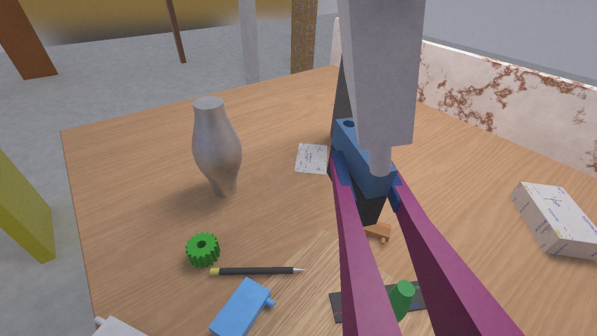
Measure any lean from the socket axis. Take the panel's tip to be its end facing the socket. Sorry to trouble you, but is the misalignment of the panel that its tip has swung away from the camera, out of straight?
Yes
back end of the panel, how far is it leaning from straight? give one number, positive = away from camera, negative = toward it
-5°
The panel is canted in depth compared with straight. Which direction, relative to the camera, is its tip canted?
Away from the camera
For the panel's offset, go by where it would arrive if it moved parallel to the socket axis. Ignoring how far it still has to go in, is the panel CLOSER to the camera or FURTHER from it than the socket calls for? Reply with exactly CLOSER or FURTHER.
CLOSER
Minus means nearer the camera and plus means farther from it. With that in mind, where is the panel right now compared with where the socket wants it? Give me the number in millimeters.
-27.2 mm
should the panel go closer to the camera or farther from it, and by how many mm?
farther from the camera, 27.2 mm
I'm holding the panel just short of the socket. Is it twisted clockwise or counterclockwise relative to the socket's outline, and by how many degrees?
Clockwise, 19 degrees.
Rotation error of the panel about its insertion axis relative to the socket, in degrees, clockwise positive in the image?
+19
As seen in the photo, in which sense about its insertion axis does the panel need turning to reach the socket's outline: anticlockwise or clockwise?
anticlockwise
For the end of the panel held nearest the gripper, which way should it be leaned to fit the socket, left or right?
right
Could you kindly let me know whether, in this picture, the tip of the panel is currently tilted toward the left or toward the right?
The tip is tilted toward the right.
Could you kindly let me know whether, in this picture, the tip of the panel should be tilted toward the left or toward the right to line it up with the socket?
The tip should be tilted toward the left.
